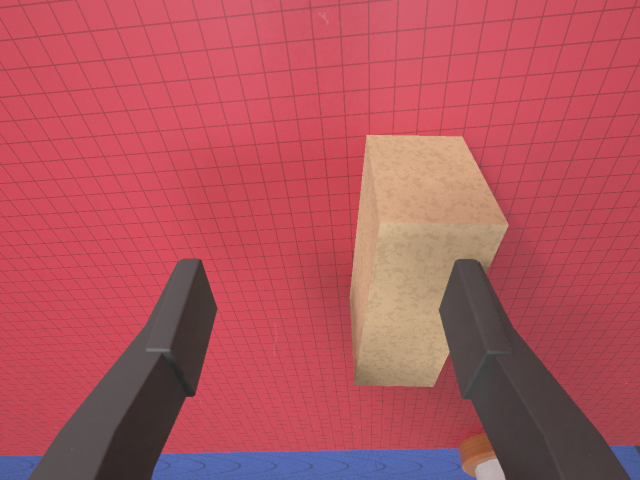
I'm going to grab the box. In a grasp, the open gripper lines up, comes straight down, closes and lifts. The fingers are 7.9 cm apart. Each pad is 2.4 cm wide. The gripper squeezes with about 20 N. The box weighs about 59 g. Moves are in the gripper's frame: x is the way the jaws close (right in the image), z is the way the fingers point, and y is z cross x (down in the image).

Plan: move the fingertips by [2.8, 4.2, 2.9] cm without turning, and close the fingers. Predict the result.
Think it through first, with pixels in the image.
Open fingertips: [302, 296] and [472, 297]
Their height above the table: 3.4 cm
Way in: clear.
The fingers overlap it by 2.2 cm from their tips.
Width at the pads: 3.9 cm
Once gripped, the pads press on it head-on.
Weight: about 59 g
Center of mass: [403, 272], 1.0 cm horizontally from the middle of where it's gripped
The pads can hold that.
Answer: It's held firmly, and lifts cleanly.

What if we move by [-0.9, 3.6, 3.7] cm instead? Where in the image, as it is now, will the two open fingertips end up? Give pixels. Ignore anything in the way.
[225, 274] and [392, 274]

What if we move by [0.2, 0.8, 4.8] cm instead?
[243, 212] and [422, 212]
